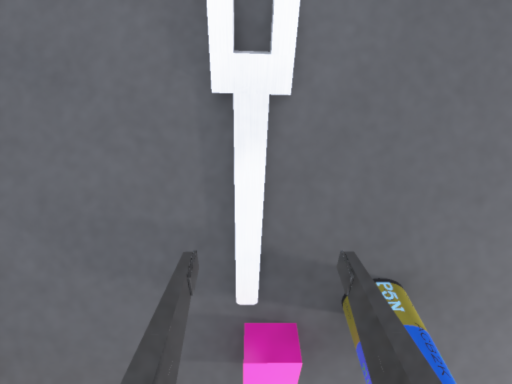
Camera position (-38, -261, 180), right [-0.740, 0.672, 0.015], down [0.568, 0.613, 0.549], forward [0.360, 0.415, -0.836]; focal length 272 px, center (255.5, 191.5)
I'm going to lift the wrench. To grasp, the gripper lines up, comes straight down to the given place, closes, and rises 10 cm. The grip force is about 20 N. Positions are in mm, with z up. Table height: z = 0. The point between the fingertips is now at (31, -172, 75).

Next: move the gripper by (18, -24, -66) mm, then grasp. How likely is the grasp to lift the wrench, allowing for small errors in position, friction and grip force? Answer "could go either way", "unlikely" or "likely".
likely

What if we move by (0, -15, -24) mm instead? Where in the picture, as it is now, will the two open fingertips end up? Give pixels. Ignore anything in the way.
(185, 215) and (314, 215)

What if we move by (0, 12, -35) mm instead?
(220, 228) and (334, 228)

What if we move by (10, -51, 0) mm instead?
(104, 215) and (263, 215)

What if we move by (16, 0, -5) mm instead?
(181, 265) and (312, 265)

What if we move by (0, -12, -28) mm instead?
(190, 213) and (315, 213)

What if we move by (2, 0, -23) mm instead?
(202, 232) and (326, 232)
